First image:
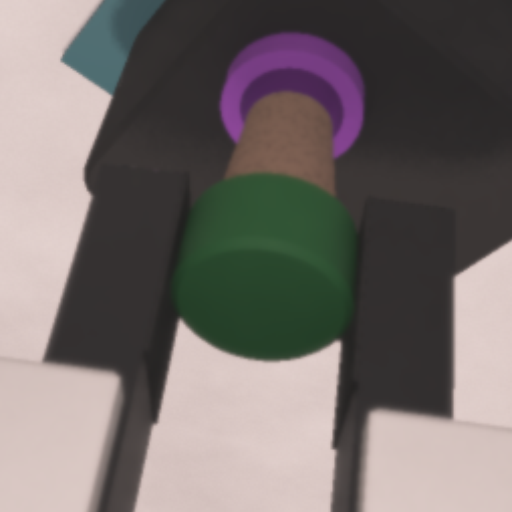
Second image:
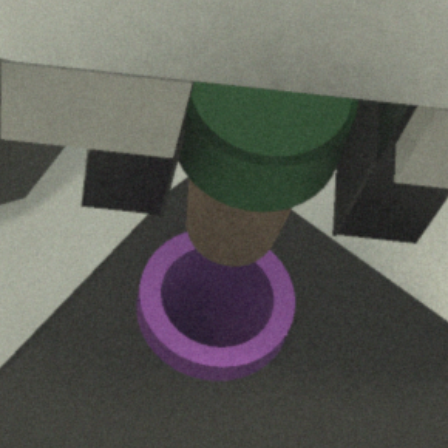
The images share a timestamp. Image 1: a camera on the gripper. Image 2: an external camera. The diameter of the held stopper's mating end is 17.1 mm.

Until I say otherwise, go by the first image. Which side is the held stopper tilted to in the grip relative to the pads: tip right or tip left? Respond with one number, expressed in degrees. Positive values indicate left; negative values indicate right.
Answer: 0

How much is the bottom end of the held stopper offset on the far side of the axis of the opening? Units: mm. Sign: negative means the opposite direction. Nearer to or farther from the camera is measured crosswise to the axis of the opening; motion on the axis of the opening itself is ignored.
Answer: -5.8

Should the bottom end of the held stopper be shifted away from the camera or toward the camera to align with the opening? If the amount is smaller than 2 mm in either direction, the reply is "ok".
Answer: Away
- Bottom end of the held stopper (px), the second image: [231, 226]
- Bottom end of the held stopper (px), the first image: [289, 128]
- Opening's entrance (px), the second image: [217, 296]
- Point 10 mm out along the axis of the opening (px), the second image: [226, 266]
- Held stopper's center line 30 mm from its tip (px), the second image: [261, 120]
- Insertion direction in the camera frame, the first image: [0.12, -0.73, 0.68]
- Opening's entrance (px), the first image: [291, 112]
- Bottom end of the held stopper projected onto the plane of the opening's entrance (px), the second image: [220, 263]

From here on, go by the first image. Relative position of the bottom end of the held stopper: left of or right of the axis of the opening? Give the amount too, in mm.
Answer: 0.0 mm
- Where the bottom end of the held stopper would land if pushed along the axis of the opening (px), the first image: [295, 84]
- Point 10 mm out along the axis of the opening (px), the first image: [285, 148]
